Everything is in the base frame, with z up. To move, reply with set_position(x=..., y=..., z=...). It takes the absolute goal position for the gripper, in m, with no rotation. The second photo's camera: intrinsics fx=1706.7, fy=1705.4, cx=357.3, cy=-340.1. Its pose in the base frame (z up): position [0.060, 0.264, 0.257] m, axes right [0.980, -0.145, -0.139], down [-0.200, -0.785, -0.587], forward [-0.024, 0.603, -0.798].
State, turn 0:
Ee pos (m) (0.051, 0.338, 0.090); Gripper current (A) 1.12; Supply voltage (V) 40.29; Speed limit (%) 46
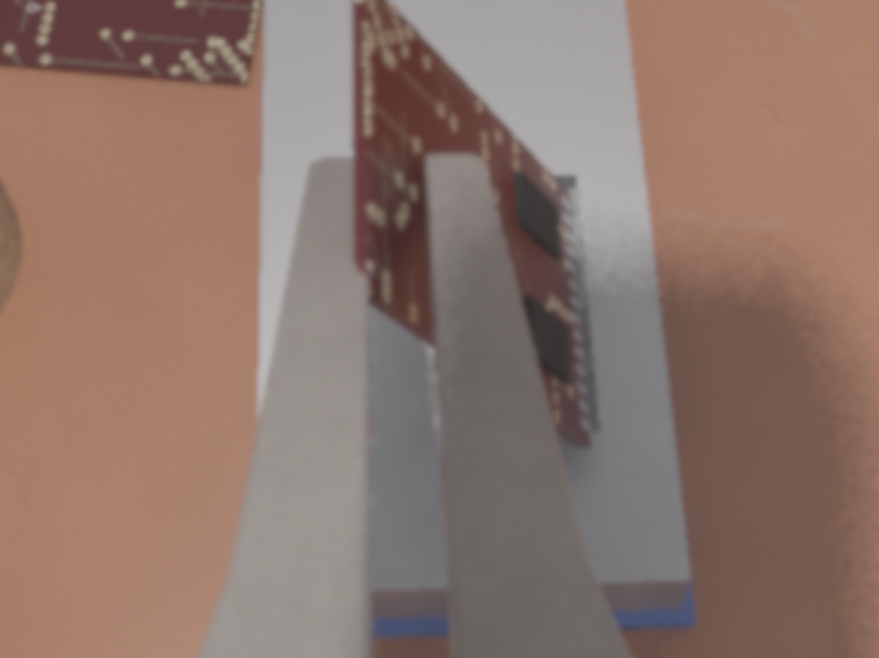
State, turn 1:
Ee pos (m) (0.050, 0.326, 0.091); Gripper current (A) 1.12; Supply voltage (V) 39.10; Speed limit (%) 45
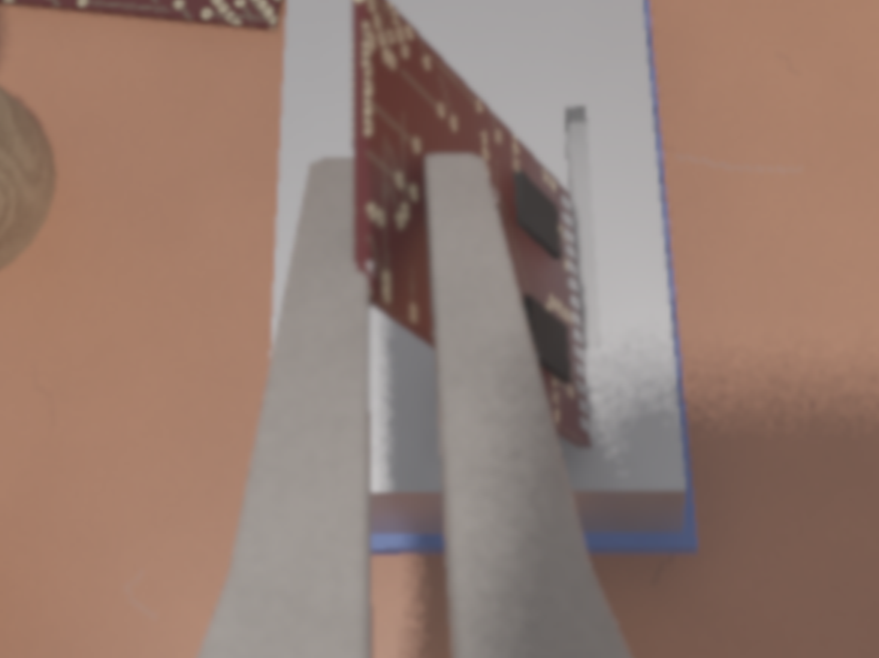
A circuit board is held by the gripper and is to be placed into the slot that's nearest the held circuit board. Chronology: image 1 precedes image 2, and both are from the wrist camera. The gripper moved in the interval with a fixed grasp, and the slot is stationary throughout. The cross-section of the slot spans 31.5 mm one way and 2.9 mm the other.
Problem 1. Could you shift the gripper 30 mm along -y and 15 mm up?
set_position(x=0.050, y=0.296, z=0.106)

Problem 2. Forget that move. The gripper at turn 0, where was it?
(0.051, 0.338, 0.090)
